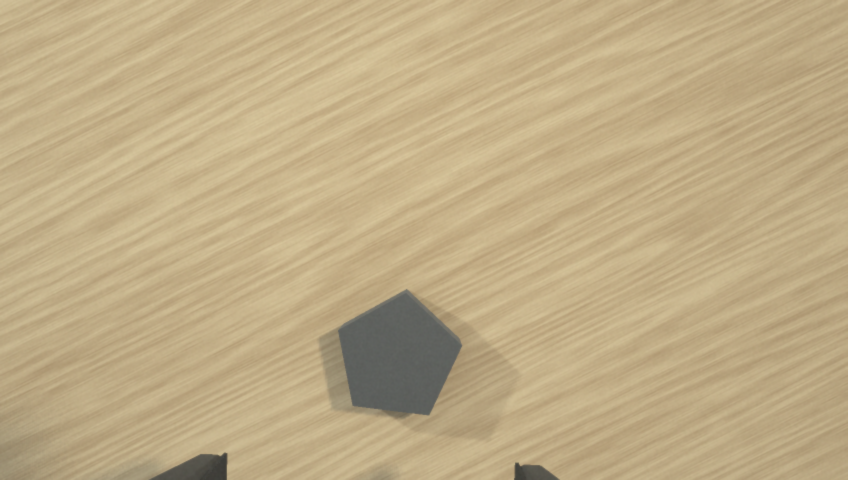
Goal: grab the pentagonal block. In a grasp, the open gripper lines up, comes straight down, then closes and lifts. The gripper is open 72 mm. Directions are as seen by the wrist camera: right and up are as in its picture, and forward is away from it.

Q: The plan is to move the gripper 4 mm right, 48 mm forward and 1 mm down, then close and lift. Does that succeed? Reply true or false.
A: false

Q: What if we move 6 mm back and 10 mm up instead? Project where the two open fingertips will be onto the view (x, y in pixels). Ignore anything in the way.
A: [217, 443] and [518, 452]

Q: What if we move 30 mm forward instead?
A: [264, 428] and [497, 436]

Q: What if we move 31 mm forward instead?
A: [265, 427] and [496, 435]
